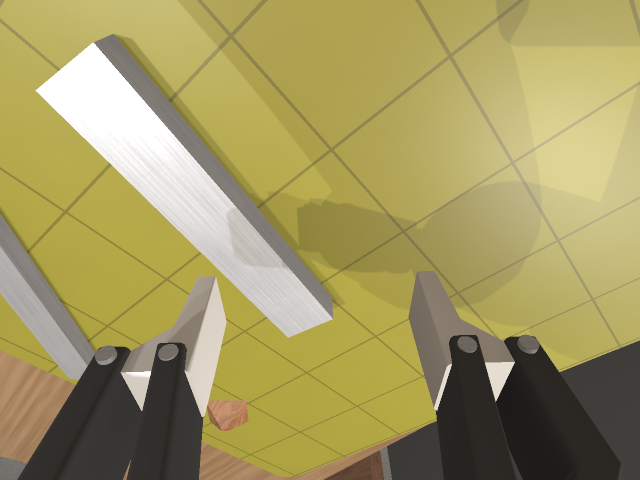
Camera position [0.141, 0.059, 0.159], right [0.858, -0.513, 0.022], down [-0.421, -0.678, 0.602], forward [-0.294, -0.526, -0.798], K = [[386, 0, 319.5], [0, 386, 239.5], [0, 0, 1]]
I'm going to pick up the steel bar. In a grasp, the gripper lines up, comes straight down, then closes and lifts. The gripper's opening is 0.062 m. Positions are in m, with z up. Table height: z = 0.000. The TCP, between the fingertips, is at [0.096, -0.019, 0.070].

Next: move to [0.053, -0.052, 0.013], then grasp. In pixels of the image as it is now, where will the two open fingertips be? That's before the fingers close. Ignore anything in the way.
[218, 290] and [337, 287]

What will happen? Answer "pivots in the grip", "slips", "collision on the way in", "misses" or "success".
pivots in the grip
